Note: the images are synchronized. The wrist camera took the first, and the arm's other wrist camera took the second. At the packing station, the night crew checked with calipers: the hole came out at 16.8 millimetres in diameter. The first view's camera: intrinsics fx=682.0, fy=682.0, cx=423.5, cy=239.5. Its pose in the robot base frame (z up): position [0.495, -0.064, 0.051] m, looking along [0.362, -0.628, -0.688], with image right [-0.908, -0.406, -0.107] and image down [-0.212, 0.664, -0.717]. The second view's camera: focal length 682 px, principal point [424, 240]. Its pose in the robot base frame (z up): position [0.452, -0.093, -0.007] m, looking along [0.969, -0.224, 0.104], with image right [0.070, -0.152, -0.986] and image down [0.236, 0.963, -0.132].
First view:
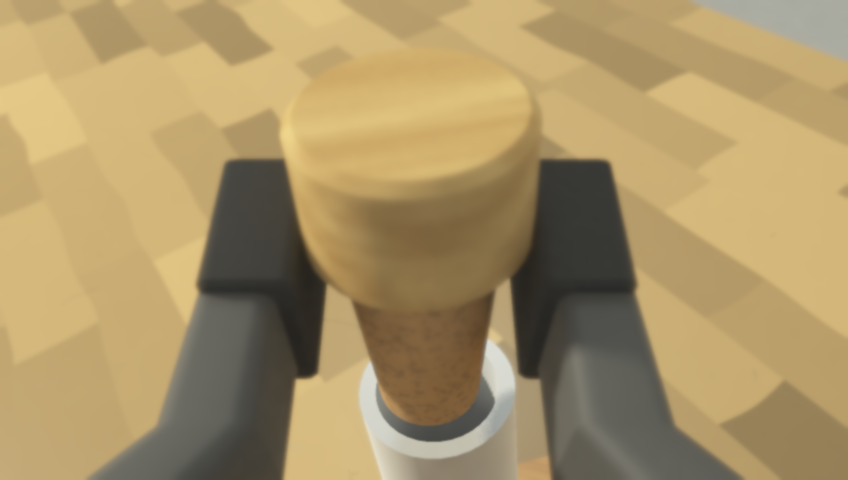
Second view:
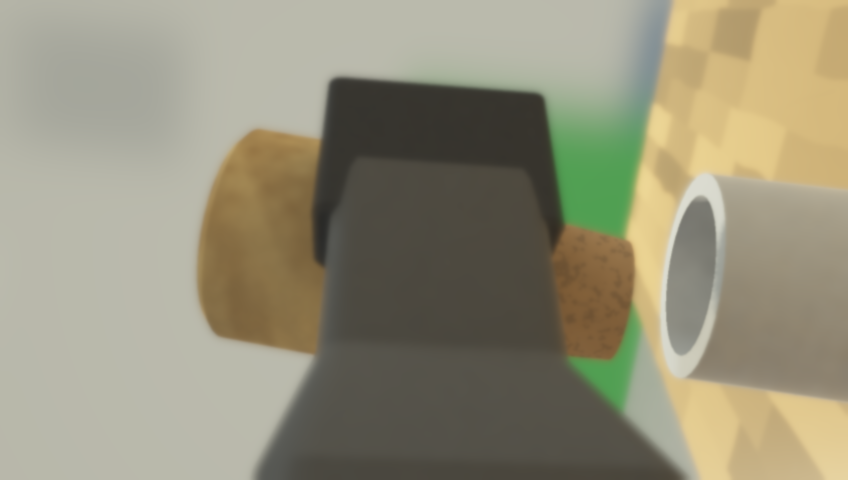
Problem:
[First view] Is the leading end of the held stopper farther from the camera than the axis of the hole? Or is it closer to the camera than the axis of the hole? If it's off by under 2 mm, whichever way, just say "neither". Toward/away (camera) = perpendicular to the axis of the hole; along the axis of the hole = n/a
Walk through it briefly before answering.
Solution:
The first view: tip at [429, 381], hole at [436, 386]
The second view: tip at [617, 299], hole at [688, 275]
Let g be the gap along the axis, d the offset away from the first view's camera, and s the offset to the right in the first view
s ≈ -0.8 mm
In the first view it looks 0.7 mm out along the axis: 0.56 g + 0.83 d + 0.01 s = 0.7
In the second view it looks 6.4 mm out along the axis: 0.96 g + 0.19 d - 0.19 s = 6.4
Solving: g = 7.3 mm, d = -4.1 mm
So: closer
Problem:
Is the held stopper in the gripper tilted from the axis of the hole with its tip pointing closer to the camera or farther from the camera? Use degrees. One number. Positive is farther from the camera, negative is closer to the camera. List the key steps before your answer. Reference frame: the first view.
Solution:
Tip at [429, 381]
30 mm back along its center line: [416, 195]
If it were straight, that would be at [397, 198]
The difference has a component of 0.1 px closer to the camera
At about 6.81 px/mm, that's 0.1 / 6.81 = 0.0 mm
Its tail end leans asin(0.0 / 30) = 0° that way
So: 0
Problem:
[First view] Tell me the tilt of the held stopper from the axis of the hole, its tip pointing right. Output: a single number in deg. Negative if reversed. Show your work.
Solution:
Tip at [429, 381]
30 mm back along its center line: [416, 195]
If it were straight, that would be at [397, 198]
The difference has a component of 19.2 px right
At about 10.64 px/mm, that's 19.2 / 10.64 = 1.8 mm
Its tail end leans asin(1.8 / 30) = 3° that way, so its tip points left
So: -3
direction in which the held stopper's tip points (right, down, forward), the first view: [0.05, 0.73, 0.69]
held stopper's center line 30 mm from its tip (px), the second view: [328, 248]
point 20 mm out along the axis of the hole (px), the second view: [496, 249]
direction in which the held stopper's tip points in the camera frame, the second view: [0.98, 0.17, -0.06]
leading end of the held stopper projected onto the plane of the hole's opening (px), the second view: [690, 310]
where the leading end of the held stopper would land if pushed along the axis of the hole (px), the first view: [435, 413]
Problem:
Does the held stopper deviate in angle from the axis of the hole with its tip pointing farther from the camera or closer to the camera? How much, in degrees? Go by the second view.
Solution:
farther, 3°
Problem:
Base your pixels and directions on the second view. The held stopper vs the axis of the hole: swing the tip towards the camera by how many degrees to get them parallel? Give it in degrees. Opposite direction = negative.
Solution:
3
